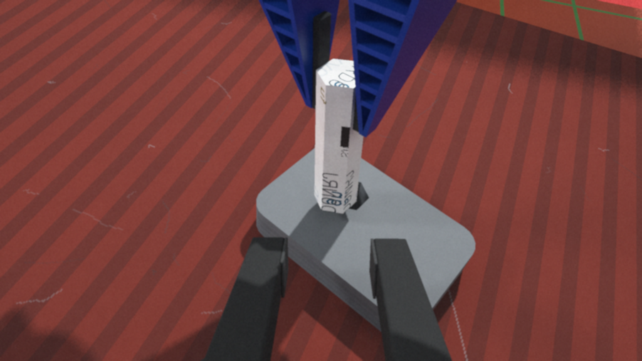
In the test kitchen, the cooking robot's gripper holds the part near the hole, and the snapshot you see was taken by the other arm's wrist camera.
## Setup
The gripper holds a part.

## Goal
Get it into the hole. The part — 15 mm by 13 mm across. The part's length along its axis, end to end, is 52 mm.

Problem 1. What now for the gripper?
Tilt the part's rear end 5° right and 4° towards the camera, pivoting on its bottom. Shift the part 0.0044 m right and 0.0071 m away from the camera. Then slide it straight in.
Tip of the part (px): (335, 198)
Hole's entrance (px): (348, 193)
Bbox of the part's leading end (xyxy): [315, 184, 355, 213]
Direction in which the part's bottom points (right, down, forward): [-0.02, 0.69, 0.72]
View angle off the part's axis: 42°
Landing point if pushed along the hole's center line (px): (333, 206)
